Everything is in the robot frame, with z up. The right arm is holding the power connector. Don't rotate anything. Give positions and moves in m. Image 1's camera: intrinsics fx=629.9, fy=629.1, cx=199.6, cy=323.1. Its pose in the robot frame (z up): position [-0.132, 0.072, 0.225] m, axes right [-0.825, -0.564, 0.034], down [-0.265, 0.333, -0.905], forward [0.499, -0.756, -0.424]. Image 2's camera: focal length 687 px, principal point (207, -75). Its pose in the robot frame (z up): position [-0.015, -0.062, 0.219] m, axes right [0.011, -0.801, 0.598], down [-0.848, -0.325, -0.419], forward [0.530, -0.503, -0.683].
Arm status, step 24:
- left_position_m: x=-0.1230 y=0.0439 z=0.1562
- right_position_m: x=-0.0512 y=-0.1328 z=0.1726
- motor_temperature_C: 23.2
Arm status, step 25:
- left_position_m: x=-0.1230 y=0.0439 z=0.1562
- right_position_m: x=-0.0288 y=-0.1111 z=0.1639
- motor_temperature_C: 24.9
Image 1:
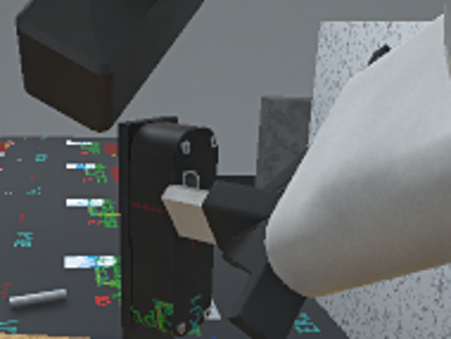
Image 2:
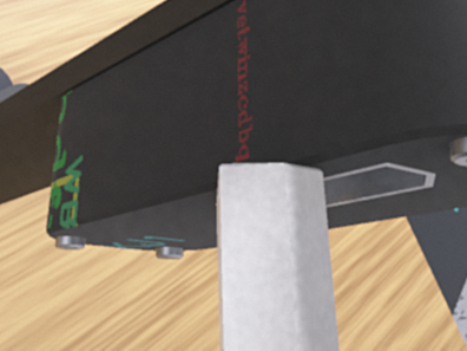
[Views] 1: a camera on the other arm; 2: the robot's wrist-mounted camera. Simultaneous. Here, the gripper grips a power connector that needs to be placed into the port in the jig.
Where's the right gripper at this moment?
x=-0.0288 y=-0.1111 z=0.1639

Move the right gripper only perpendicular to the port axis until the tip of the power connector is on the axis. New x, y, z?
x=-0.0288 y=-0.1208 z=0.1644

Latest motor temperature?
24.9 C

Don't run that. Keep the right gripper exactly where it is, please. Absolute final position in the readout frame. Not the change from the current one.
x=-0.0288 y=-0.1111 z=0.1639
